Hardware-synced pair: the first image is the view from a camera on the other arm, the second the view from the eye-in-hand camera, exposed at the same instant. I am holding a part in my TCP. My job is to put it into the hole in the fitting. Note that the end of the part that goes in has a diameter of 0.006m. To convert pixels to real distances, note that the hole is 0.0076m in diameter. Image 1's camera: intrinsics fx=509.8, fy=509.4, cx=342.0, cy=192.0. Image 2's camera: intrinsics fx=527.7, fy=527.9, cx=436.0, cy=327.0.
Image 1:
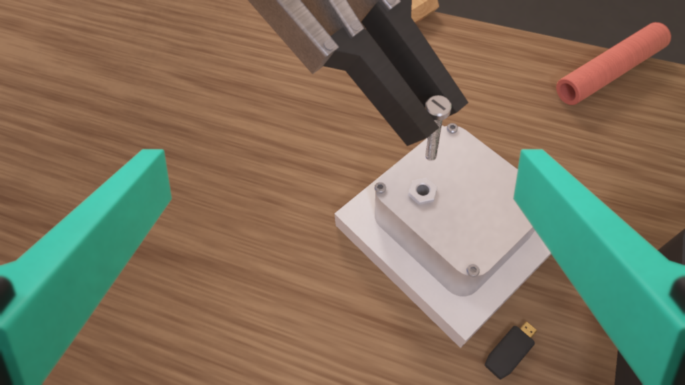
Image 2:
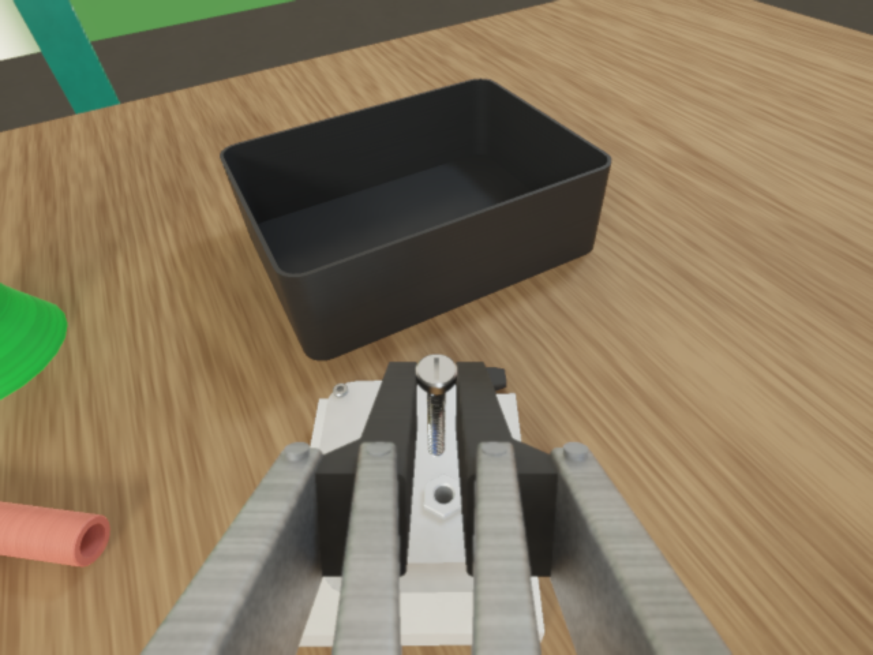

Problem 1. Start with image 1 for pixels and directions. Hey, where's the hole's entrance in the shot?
(423, 189)

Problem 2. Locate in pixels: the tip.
(430, 156)

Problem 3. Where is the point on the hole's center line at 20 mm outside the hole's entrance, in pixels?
(426, 170)

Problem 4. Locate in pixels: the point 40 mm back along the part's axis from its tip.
(437, 109)

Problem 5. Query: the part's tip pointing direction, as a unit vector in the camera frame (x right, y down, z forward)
[0.07, 0.47, 0.88]

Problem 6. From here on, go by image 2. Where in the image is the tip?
(436, 449)

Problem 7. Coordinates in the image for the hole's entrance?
(443, 493)

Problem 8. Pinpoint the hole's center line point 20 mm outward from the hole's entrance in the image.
(441, 468)

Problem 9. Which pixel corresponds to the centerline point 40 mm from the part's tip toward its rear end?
(436, 376)

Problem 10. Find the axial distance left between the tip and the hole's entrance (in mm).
33 mm

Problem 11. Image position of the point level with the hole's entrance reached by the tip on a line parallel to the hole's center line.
(440, 494)

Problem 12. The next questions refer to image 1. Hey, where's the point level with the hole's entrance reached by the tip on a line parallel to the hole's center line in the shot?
(424, 188)

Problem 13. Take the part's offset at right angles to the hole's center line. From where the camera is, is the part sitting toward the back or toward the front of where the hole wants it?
back

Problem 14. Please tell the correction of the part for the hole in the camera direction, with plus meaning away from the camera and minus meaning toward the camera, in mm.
-1 mm

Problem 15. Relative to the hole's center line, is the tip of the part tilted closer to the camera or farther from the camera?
Farther

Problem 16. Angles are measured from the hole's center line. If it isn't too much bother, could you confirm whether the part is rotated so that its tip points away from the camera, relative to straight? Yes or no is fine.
Yes

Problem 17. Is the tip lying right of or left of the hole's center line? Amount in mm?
Right, 1 mm

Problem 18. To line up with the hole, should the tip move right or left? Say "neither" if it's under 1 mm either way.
neither
